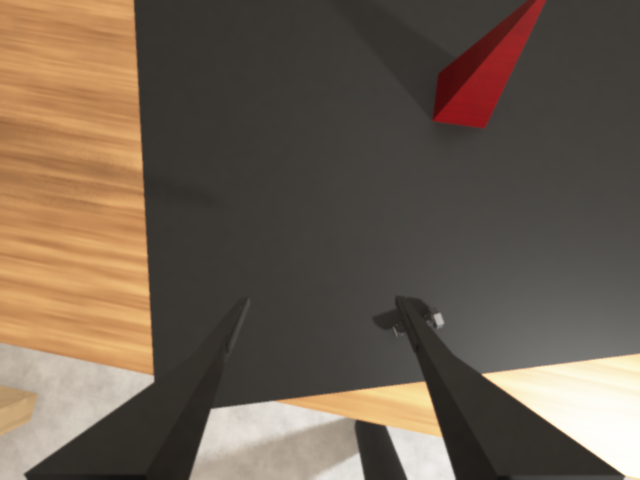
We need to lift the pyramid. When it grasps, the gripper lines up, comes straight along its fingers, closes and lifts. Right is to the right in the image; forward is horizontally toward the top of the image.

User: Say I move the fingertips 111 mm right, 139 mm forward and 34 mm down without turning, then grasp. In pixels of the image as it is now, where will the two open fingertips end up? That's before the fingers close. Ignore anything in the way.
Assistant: [439, 78] and [547, 76]

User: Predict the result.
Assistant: It's held firmly, and lifts cleanly.

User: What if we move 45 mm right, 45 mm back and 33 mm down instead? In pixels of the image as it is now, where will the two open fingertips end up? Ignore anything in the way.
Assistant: [341, 375] and [463, 375]

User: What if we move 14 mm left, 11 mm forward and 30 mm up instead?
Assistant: [195, 277] and [376, 275]

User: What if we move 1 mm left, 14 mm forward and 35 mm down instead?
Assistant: [263, 272] and [378, 271]

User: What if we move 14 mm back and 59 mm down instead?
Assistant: [271, 313] and [374, 313]
